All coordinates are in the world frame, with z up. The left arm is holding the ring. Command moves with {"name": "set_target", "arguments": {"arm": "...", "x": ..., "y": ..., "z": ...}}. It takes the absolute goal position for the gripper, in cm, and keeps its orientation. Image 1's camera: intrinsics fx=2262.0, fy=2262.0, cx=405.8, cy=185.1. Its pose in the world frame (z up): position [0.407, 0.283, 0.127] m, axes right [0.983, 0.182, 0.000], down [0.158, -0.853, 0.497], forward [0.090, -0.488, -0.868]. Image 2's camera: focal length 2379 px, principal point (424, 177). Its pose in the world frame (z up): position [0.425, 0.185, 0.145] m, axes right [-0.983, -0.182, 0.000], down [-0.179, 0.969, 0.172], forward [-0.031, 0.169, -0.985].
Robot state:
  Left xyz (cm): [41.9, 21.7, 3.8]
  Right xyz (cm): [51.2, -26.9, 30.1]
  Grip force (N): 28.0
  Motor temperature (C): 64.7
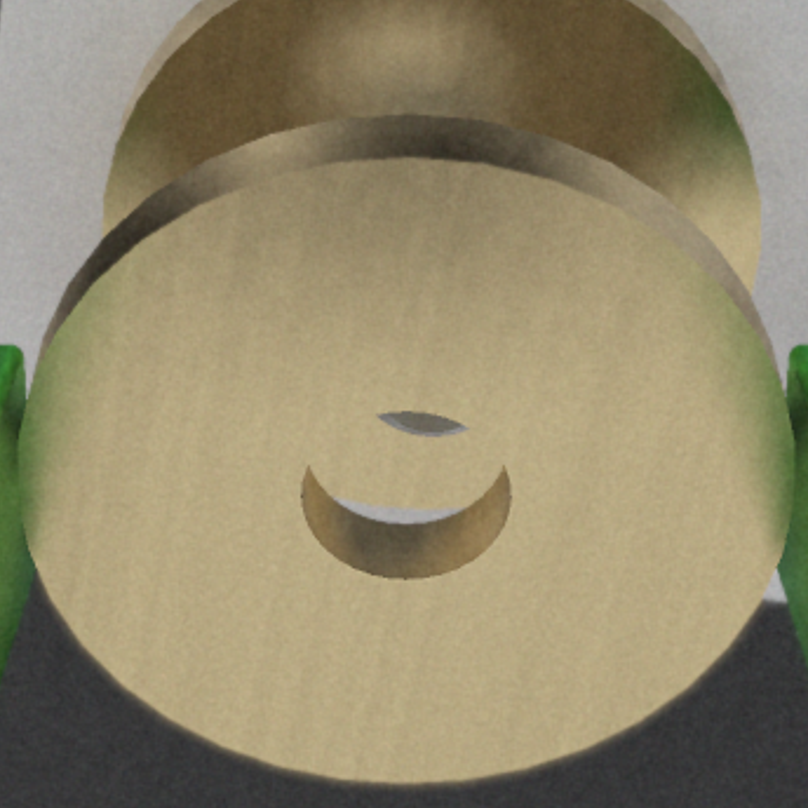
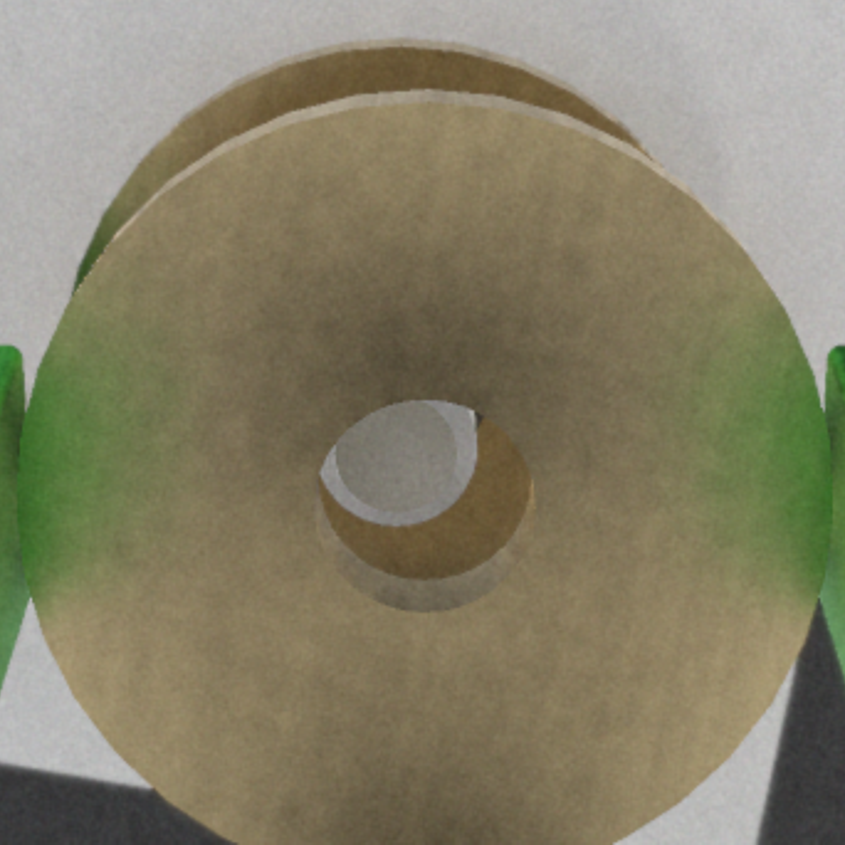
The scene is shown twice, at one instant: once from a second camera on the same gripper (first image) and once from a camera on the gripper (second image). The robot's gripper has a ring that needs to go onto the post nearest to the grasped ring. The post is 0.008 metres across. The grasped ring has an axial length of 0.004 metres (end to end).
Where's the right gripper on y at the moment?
-26.9
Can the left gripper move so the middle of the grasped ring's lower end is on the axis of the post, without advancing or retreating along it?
{"name": "set_target", "arguments": {"arm": "left", "x": 42.0, "y": 21.7, "z": 3.8}}
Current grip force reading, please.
28.0 N
